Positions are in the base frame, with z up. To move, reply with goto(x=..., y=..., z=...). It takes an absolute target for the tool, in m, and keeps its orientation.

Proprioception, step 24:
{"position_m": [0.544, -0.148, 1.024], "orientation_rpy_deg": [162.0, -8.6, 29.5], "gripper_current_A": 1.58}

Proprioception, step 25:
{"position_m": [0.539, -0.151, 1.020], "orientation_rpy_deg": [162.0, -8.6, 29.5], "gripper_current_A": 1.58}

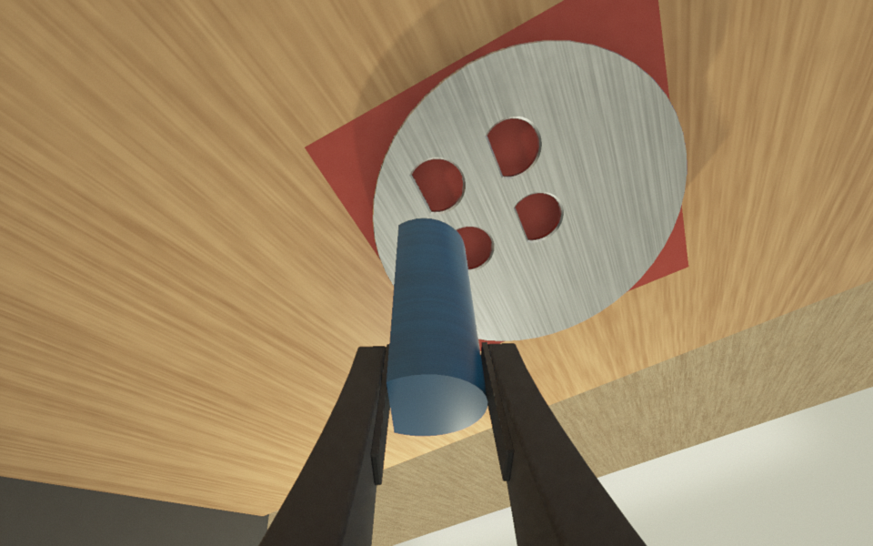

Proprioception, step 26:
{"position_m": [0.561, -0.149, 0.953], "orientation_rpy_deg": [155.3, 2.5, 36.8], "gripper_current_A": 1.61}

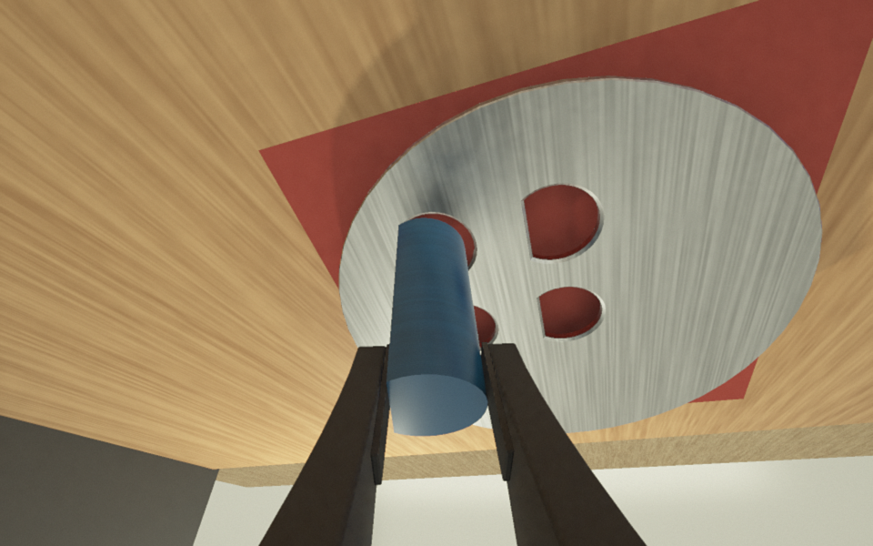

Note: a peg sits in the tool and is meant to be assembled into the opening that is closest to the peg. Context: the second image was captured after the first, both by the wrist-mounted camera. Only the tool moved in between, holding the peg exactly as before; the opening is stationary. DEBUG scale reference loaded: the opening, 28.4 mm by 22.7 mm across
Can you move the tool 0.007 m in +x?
goto(x=0.568, y=-0.149, z=0.953)
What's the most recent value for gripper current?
1.61 A
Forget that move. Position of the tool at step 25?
[0.539, -0.151, 1.020]
